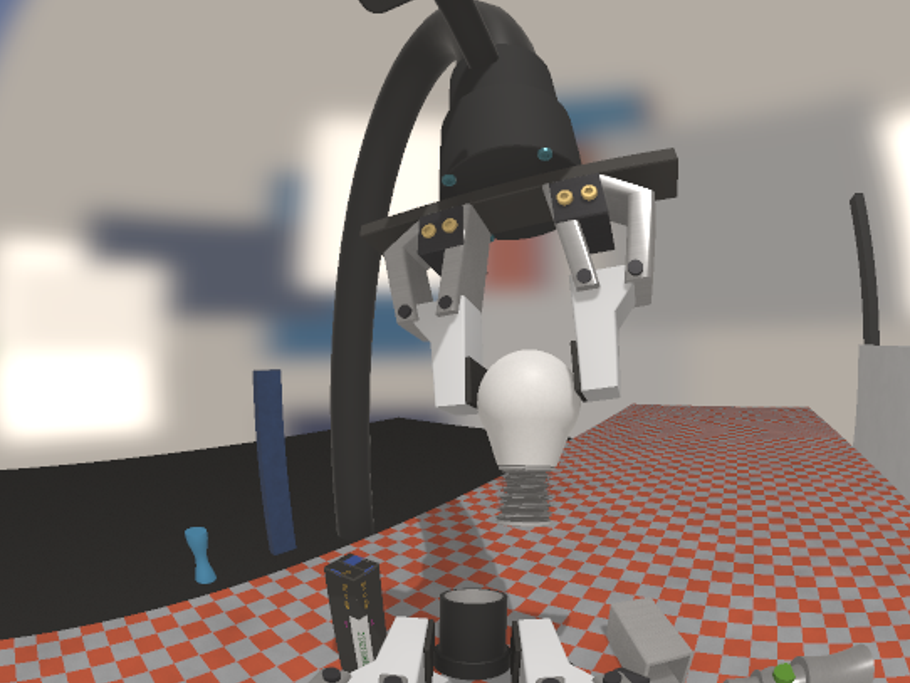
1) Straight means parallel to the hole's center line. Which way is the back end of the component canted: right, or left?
It's canted right.

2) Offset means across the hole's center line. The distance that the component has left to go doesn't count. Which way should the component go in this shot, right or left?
It should go left.

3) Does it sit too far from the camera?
No.

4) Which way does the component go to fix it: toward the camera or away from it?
Away from the camera, 5.2 mm.

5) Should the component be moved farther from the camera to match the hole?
Yes
